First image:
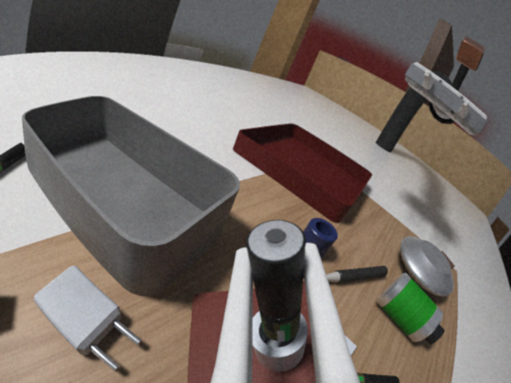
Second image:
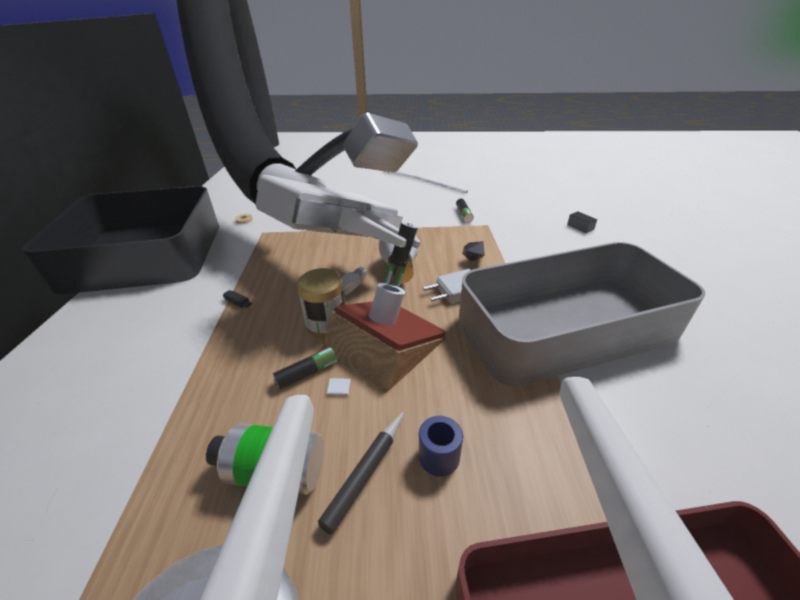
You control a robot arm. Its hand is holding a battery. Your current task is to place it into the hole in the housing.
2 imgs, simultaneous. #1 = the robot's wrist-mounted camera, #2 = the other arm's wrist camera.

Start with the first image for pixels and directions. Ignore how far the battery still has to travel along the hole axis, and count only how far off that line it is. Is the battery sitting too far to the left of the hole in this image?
No

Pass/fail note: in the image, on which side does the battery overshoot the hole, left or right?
Right

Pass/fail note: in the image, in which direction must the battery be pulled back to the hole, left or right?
Left
